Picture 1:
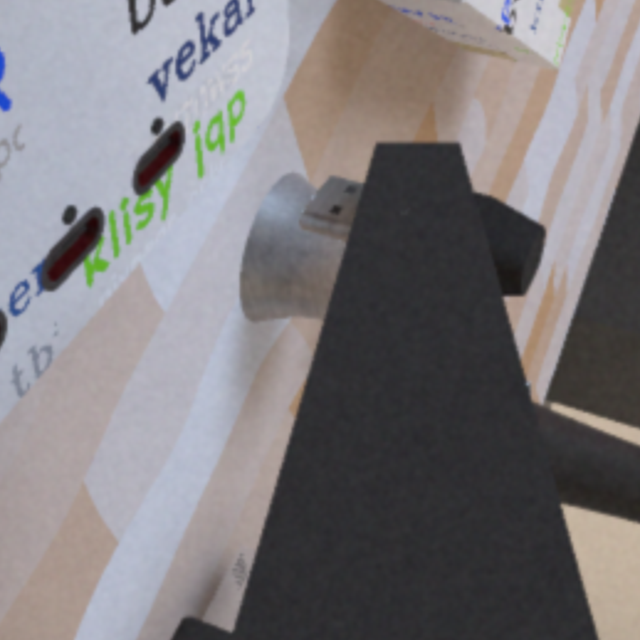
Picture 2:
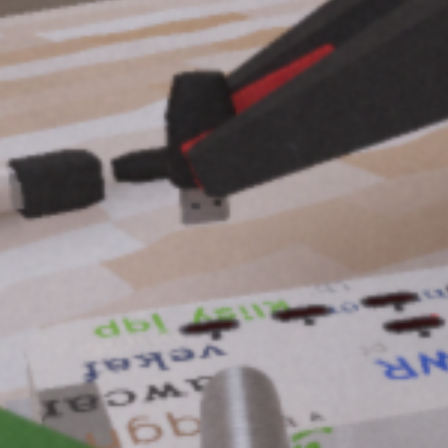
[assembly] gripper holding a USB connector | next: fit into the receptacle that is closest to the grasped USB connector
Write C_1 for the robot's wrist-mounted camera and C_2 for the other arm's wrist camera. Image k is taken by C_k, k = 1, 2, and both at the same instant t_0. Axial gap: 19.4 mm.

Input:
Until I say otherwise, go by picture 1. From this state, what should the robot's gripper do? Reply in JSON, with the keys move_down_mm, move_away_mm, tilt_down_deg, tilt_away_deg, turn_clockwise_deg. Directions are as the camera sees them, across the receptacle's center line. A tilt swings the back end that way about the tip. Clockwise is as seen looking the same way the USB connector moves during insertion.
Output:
{"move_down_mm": -0.1, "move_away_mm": 0.0, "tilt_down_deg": 0, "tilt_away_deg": 0, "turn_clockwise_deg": 0}
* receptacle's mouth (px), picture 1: [159, 157]
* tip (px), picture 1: [315, 201]
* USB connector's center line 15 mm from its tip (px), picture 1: [446, 237]
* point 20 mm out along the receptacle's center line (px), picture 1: [320, 201]
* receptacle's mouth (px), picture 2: [209, 326]
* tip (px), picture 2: [205, 221]
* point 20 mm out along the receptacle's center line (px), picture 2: [204, 218]
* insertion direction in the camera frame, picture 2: [0.05, 0.91, 0.42]
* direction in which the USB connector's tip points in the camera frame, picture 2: [0.05, 0.91, 0.42]
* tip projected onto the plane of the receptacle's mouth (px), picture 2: [210, 326]
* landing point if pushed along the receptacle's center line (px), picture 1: [159, 158]
